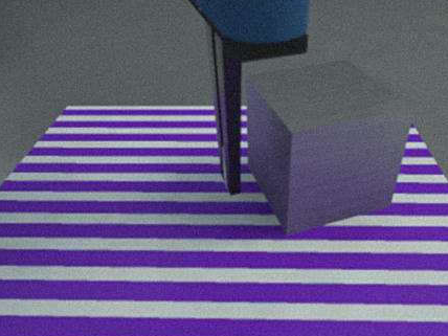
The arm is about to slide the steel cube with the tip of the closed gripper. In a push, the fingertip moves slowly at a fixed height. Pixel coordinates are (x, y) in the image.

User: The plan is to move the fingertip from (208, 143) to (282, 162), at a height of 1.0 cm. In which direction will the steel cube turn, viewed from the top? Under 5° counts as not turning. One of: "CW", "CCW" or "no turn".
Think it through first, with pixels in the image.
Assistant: In the image, it goes mostly right.
The center of mass is at (318, 141). Projected to the push's height, it's at (315, 170).
The push's line passes through the center of mass.
Pushing right, through the center of mass, slides it with almost no turn.
Answer: no turn
